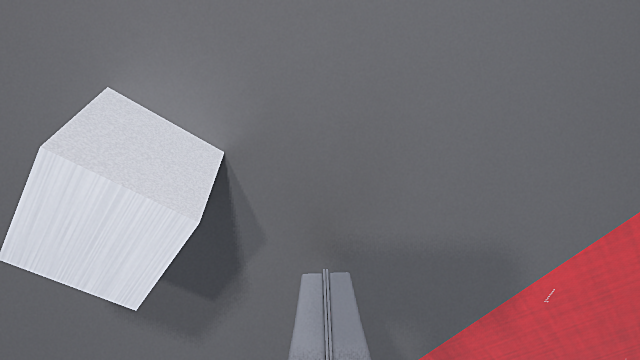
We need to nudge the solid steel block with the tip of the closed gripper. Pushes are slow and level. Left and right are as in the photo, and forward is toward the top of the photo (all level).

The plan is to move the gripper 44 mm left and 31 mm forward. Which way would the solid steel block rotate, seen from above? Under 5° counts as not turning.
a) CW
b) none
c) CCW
b

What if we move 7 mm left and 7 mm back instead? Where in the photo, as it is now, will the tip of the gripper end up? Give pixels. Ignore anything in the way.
[305, 299]

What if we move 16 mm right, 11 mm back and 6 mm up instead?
[375, 322]

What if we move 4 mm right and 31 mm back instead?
[337, 341]
